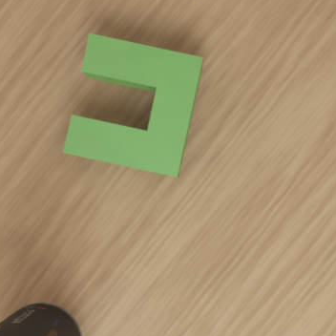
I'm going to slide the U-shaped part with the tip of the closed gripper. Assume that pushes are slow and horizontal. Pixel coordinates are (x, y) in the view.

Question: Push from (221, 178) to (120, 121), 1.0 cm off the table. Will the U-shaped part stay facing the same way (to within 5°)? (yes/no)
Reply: no
